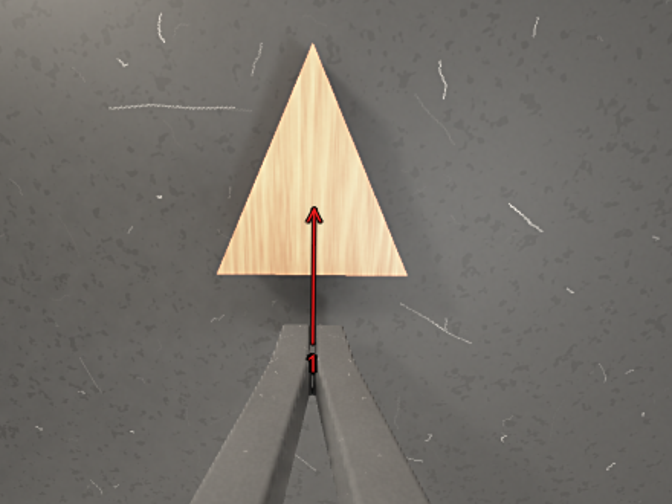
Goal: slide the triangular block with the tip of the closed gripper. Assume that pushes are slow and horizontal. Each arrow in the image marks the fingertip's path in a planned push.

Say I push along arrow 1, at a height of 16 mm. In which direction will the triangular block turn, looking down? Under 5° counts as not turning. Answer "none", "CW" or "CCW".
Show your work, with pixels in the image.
The push goes from (312, 343) to (314, 209).
In the image, it goes mostly up.
The center of mass is at (311, 199).
The push's line passes through the center of mass.
Pushing up, through the center of mass, slides it with almost no turn.
Answer: none
